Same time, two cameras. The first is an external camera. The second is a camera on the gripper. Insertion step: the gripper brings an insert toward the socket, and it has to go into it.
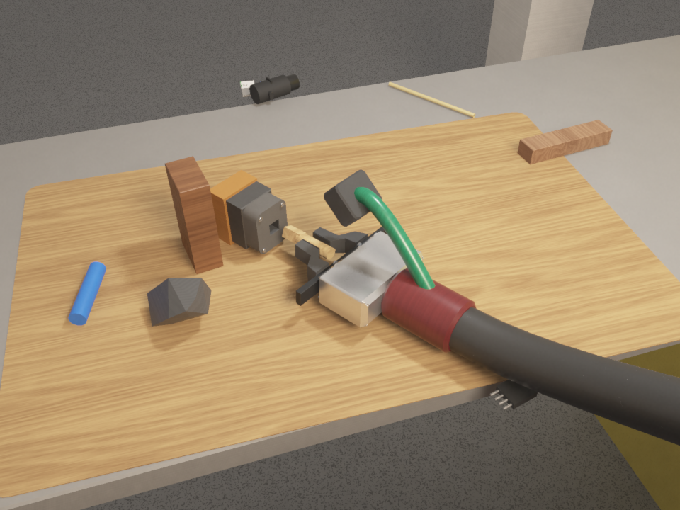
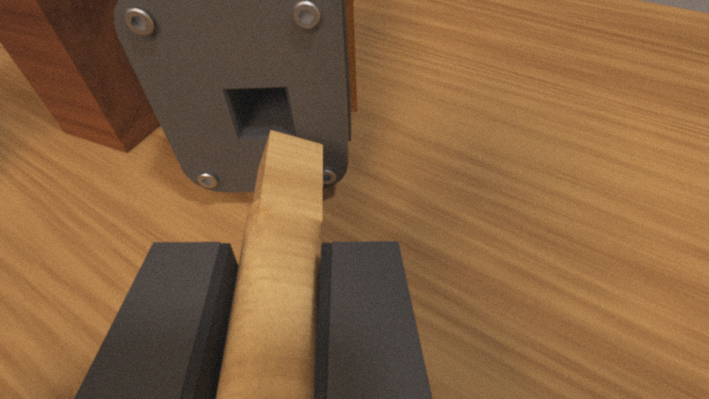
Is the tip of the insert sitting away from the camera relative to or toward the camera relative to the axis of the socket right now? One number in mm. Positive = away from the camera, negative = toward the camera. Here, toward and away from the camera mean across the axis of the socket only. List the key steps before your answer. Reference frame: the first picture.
The first picture: tip at [286, 230], socket at [274, 227]
The second picture: tip at [289, 155], socket at [261, 114]
Let g be the gap along the axis, d the offset away from the first picture's camera, and s the offset downward in the first picture
s ≈ -2.8 mm
In the first picture it looks 11.4 mm out along the axis: 0.82 g + 0.57 d = 11.4
In the second picture it looks 7.2 mm across the axis (right is positive): 0.88 d - 0.48 s = 7.2
Solving: g = 9.3 mm, d = 6.7 mm
Answer: 6.7

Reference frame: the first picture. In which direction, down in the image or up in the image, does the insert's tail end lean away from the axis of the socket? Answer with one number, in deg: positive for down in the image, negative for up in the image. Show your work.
Tip at [286, 230]
50 mm back along its center line: [326, 251]
If it were straight, that would be at [325, 252]
The difference has a component of 1.5 px up in the image
At about 1.07 px/mm, that's 1.5 / 1.07 = 1.4 mm
Its tail end leans asin(1.4 / 50) = 2° that way, so its tip points down in the image
Answer: -2

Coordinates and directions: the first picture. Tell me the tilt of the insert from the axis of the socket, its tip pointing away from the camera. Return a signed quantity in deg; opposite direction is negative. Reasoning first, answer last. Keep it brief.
If it were straight, the insert would be seen about 56° from end-on
It's seen about 57° from end-on
Its tail end leans 57 - 56 = 1° away from the camera, so its tip points toward the camera
Answer: -1

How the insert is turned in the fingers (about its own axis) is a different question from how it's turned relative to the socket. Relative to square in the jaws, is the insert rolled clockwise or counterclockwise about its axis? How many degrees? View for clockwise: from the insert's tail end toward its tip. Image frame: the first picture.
clockwise, 22°

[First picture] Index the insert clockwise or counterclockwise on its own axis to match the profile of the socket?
counterclockwise
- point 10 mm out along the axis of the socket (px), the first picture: [281, 231]
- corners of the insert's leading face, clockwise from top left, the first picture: [284, 226], [290, 225], [288, 234], [281, 236]
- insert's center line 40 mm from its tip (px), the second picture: [272, 351]
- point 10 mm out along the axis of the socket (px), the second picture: [254, 145]
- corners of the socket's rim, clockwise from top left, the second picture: [226, 91], [284, 89], [293, 136], [240, 137]
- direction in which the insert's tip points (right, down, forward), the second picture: [-0.05, -0.74, 0.67]
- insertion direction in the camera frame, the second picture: [-0.01, -0.74, 0.67]
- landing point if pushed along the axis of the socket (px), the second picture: [294, 126]
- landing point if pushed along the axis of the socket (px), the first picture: [279, 226]

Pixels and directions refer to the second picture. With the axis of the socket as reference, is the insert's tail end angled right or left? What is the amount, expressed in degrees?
right, 2°

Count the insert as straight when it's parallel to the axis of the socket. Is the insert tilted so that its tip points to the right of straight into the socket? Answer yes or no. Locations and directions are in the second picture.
no

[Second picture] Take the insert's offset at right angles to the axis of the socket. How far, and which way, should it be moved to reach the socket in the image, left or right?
7.1 mm left

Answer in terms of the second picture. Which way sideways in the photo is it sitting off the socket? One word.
right
